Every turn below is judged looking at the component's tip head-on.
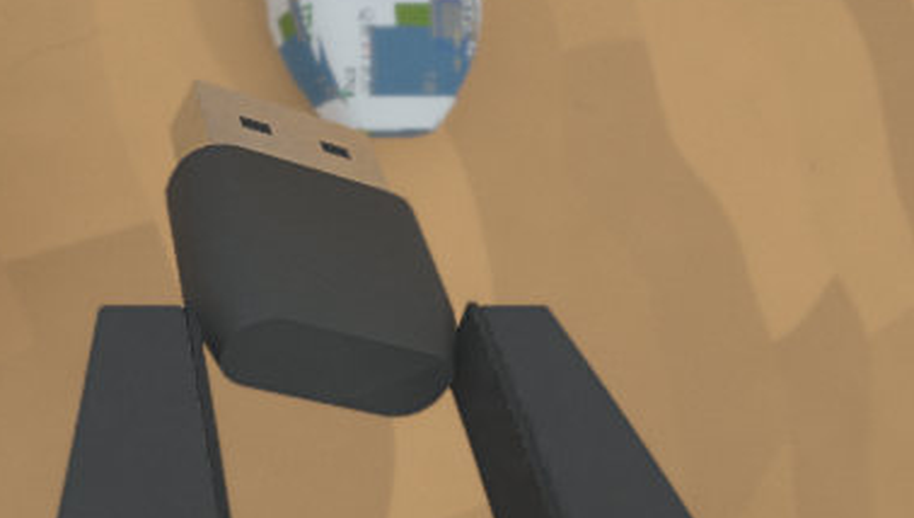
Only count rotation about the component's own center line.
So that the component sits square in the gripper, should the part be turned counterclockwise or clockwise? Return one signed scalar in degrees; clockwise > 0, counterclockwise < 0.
17
